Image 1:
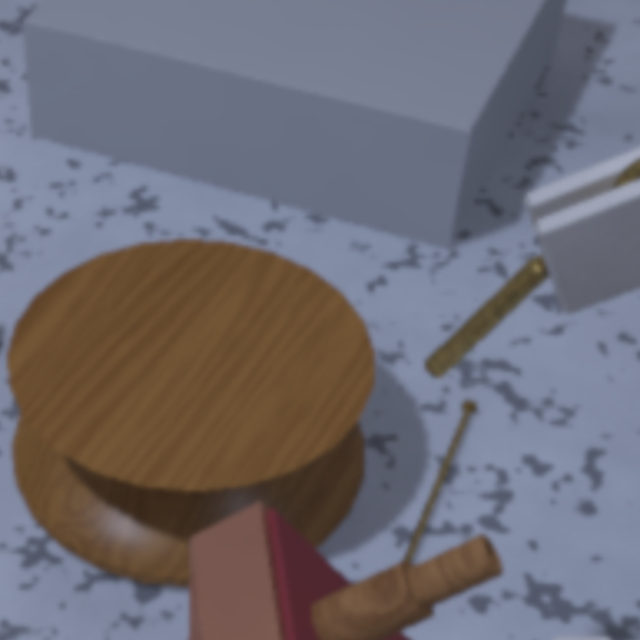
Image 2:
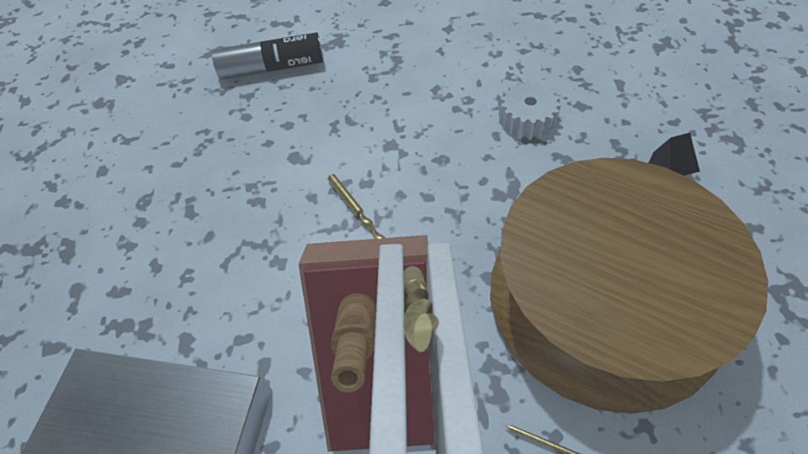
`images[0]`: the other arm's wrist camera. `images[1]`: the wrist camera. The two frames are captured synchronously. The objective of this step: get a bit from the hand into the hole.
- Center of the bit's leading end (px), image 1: (431,370)
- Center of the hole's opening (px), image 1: (493,553)
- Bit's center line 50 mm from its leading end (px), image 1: (627,184)
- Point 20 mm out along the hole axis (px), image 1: (584,511)
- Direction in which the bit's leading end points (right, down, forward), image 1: [-0.55, 0.56, 0.62]
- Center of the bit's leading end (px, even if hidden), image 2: (412,275)
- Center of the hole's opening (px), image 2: (347,379)
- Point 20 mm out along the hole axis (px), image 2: (340,428)
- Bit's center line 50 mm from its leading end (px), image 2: (418,311)
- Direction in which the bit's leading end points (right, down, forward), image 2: [0.00, -0.02, 1.00]
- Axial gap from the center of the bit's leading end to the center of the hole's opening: 8.1 mm
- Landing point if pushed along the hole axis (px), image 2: (411,262)
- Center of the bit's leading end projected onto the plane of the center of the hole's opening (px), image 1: (395,390)
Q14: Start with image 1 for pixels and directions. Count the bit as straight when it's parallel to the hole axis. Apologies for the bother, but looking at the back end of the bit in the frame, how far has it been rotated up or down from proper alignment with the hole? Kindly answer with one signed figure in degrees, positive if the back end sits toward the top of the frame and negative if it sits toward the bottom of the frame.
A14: +13.7°
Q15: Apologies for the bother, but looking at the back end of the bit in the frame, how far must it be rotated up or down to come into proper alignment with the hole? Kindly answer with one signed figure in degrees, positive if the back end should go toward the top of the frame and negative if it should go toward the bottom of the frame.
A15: -13.7°
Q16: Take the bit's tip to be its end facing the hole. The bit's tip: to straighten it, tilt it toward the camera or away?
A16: Toward, by 13.6°.
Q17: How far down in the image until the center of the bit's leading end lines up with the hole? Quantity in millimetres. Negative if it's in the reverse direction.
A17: 38.4
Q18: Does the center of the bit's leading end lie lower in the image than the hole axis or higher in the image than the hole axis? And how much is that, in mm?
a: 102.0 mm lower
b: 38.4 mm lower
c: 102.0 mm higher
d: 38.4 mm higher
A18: d
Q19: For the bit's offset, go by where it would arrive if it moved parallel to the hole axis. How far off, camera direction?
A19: 11.5 mm too close to the camera.
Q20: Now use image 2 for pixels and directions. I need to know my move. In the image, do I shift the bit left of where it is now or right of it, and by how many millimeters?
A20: Left of it, 15.0 mm
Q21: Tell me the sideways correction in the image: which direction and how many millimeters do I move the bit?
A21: Left, 15.0 mm
